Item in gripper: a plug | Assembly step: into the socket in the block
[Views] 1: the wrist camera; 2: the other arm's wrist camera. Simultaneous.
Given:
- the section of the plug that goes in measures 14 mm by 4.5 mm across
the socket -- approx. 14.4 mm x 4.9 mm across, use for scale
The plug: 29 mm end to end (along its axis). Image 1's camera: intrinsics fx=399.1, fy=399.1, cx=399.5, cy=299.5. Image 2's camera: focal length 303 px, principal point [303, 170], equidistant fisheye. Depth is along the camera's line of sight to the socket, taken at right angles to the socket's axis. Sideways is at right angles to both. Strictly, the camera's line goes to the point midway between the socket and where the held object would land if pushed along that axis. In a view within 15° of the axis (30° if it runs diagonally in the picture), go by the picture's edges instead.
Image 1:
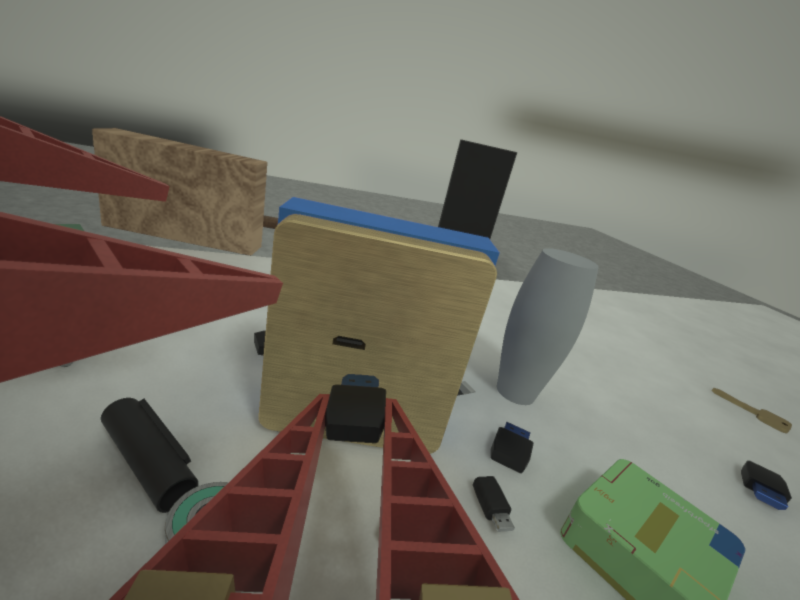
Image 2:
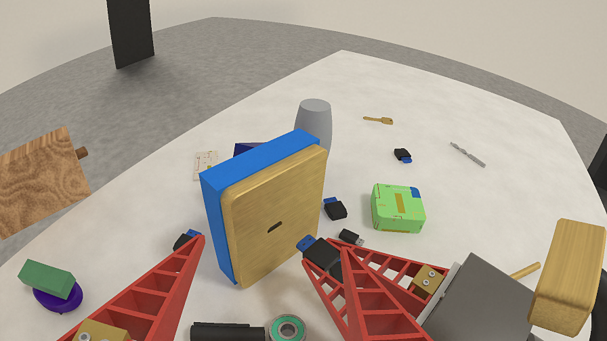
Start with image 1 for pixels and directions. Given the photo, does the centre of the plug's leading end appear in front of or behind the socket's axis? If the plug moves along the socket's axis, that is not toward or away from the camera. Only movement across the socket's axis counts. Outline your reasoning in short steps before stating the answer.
Image 1: tip at [360, 379], socket at [349, 342]
Image 2: tip at [302, 240], socket at [275, 226]
Let g be the gap along the axis, d the offset away from image 1's camera, and s the offset to the right in image 1
s ≈ 7.2 mm
In image 1 it looks 12.8 mm out along the axis: 0.52 g + 0.86 d - 0.03 s = 12.8
In image 2 it looks 21.7 mm out along the axis: 0.86 g + 0.44 d + 0.25 s = 21.7
Solving: g = 22.3 mm, d = 1.7 mm
=> behind

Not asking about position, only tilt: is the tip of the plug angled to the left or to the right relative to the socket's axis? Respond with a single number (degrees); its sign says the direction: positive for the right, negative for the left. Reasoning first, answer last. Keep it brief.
Tip at [360, 379]
20 mm back along its center line: [355, 415]
If it were straight, that would be at [356, 414]
The difference has a component of 0.1 px to the left
At about 2.96 px/mm, that's 0.1 / 2.96 = 0.0 mm
Its tail end leans asin(0.0 / 20) = 0° that way
=> 0

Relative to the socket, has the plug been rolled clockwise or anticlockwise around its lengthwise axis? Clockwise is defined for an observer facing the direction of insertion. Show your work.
Across its tip, its midline runs from [342, 377] to [379, 380]
Matched to the socket, that would run from [342, 376] to [378, 382]
So it's rolled about 7° anticlockwise
=> anticlockwise
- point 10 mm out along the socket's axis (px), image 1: [346, 355]
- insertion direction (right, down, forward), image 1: [-0.01, -0.41, 0.91]
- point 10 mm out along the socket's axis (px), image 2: [284, 234]
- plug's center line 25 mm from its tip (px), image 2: [328, 260]
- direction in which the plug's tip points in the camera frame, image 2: [-0.71, -0.47, 0.52]
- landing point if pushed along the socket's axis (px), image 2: [282, 223]
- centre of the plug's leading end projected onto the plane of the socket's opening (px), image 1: [365, 348]
